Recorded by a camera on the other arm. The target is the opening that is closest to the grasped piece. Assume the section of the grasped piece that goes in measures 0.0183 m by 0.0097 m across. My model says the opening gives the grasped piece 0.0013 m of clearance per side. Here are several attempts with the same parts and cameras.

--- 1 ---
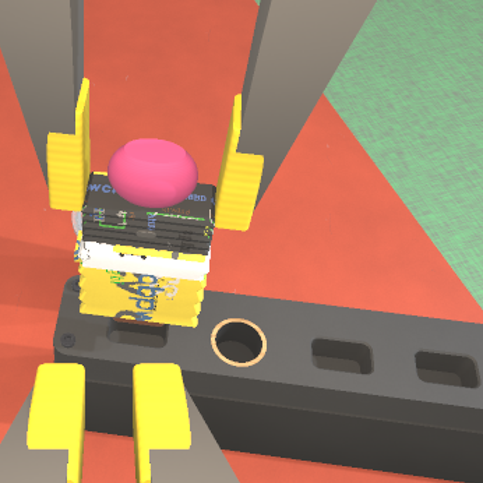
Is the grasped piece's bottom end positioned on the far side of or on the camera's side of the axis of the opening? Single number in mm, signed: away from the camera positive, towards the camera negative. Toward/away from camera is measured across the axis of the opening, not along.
0.0

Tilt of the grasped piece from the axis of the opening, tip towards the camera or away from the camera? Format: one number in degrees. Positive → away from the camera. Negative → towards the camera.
0

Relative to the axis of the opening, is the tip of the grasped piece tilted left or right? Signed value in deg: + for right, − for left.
0

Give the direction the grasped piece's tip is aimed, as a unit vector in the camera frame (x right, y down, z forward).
[-0.02, 0.62, 0.79]

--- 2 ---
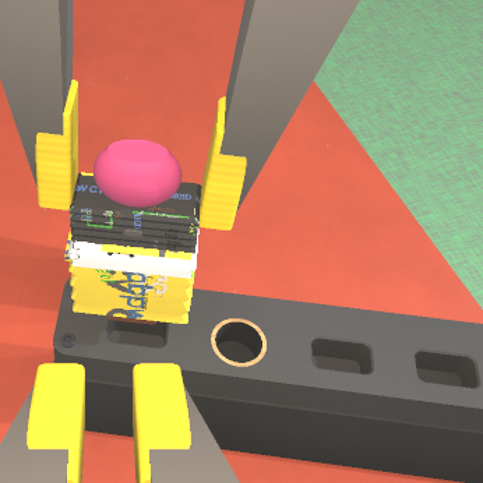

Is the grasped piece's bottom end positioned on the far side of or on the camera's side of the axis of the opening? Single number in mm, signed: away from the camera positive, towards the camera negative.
2.5

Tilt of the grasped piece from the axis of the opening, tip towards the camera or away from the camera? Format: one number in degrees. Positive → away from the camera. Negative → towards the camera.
0

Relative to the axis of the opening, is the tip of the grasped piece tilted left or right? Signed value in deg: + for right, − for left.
1

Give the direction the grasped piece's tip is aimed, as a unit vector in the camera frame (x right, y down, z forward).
[0.01, 0.62, 0.79]

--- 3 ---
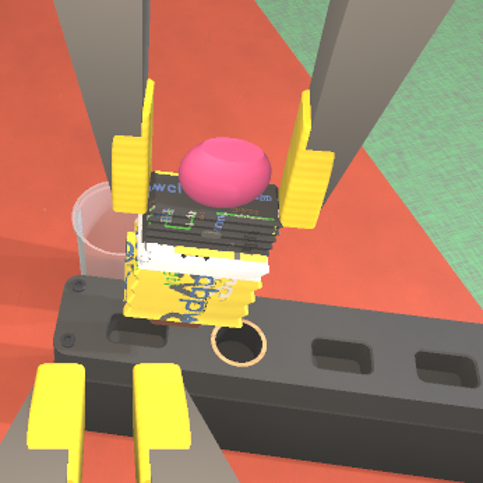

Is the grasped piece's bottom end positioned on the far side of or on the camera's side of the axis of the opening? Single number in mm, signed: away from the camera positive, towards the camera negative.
-0.8

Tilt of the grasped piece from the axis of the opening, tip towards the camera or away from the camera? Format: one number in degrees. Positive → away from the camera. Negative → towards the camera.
-1

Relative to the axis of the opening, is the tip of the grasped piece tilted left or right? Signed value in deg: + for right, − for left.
-6

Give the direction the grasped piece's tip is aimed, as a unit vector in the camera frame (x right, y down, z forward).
[-0.12, 0.62, 0.78]

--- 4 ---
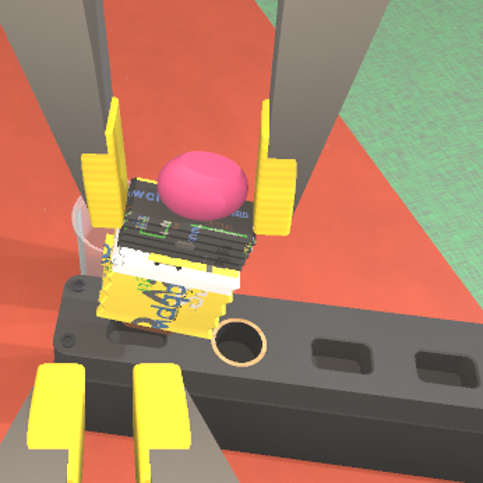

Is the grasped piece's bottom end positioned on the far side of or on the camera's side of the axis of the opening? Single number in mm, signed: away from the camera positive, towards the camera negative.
-1.8

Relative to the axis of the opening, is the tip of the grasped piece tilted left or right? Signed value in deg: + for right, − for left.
-8

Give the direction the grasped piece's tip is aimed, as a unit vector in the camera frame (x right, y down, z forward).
[-0.16, 0.60, 0.79]

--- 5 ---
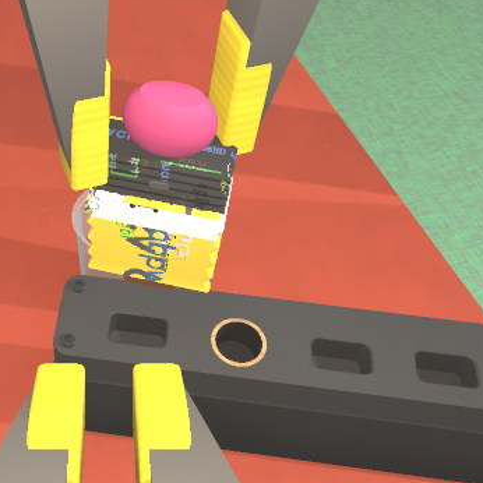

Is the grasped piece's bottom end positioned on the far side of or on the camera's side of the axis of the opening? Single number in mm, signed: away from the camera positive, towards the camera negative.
4.5

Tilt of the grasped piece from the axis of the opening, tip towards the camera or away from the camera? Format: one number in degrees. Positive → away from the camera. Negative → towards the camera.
1

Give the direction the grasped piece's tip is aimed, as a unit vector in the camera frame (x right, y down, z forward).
[-0.02, 0.60, 0.80]

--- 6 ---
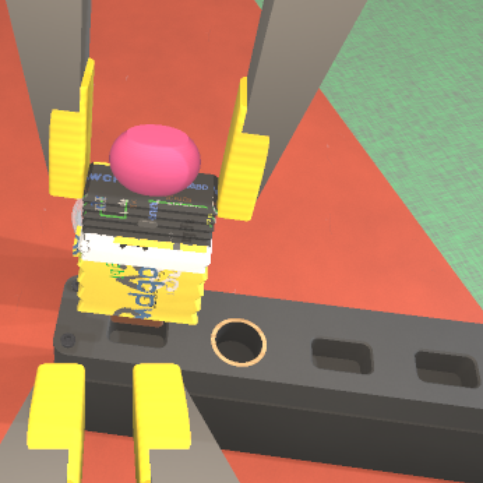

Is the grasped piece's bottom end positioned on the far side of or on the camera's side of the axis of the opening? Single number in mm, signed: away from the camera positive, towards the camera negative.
-2.7

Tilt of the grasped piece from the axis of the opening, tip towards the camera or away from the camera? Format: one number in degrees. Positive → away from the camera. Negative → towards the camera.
-4

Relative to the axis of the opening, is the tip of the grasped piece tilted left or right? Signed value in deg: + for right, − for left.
-1

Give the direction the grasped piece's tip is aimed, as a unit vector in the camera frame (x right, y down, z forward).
[-0.04, 0.66, 0.75]

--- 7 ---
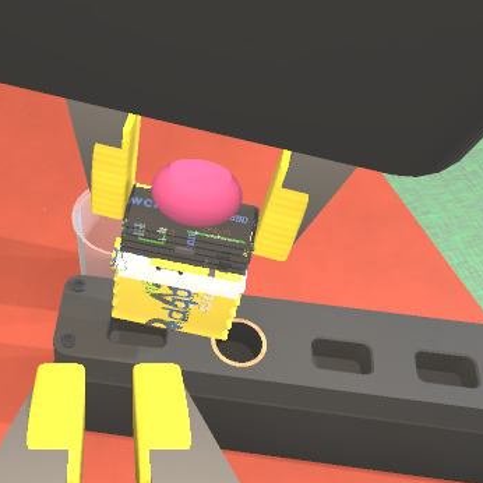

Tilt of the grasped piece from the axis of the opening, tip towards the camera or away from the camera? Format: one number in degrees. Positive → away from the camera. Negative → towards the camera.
3

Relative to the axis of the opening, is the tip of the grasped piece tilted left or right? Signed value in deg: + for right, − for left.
-1

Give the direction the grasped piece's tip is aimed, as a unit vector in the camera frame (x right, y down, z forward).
[-0.03, 0.57, 0.82]

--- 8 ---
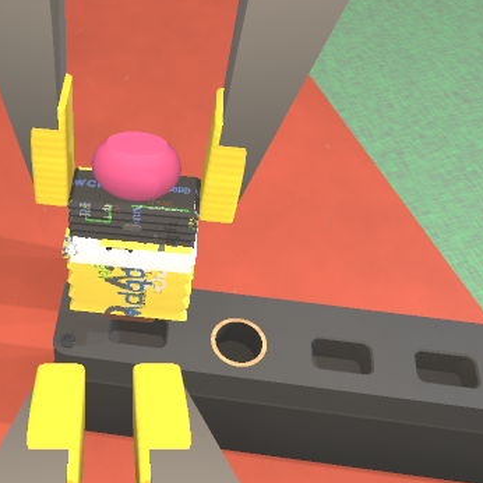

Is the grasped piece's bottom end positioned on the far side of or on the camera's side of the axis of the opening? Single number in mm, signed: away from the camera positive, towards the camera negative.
1.5

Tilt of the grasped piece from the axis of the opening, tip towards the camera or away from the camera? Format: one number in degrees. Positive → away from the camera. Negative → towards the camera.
-1

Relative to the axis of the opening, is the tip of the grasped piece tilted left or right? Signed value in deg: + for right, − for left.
1

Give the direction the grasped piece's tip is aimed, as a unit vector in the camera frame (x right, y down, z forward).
[0.00, 0.63, 0.78]
